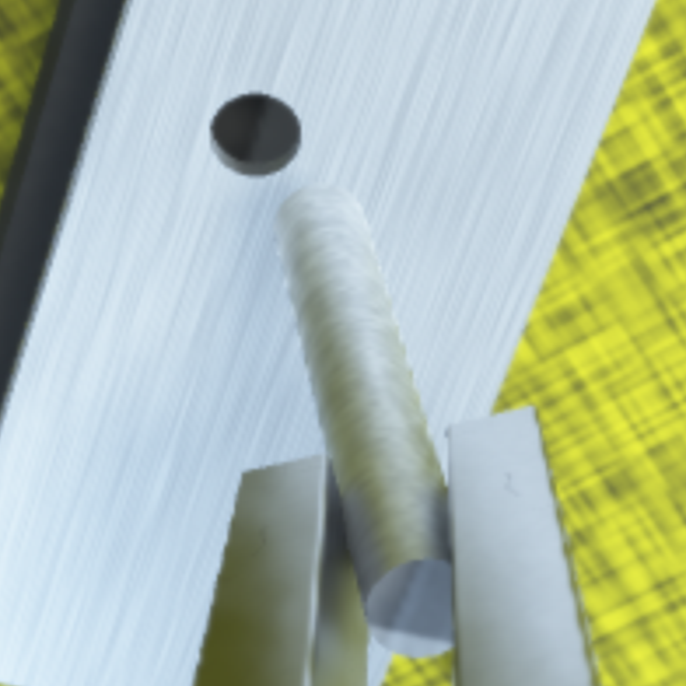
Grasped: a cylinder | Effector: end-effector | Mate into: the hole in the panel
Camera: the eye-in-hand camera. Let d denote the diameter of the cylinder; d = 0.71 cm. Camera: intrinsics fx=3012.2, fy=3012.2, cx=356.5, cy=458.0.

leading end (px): [319, 226]
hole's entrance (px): [255, 135]
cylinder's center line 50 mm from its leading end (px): [413, 571]
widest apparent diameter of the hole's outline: 92 px
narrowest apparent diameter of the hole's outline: 83 px
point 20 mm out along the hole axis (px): [254, 248]
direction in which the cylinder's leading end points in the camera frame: [-0.13, -0.49, 0.86]
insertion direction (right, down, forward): [-0.02, -0.52, 0.85]
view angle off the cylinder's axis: 26 degrees
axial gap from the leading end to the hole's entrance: 19.5 mm
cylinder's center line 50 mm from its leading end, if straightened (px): [329, 596]
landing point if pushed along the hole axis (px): [316, 116]

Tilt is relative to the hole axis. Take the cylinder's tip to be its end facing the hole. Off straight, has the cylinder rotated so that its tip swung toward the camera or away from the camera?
Away from the camera

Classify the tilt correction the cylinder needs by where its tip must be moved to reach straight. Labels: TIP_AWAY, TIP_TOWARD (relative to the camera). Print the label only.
TIP_TOWARD

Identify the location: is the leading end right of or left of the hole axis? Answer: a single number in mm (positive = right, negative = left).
+5.0

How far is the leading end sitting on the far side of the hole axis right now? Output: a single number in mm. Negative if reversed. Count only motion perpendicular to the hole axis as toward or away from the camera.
-1.6

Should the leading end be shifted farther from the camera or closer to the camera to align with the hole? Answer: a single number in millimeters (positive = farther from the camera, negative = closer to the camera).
+1.6

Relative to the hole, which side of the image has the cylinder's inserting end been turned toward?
Left

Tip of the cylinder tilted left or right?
Left
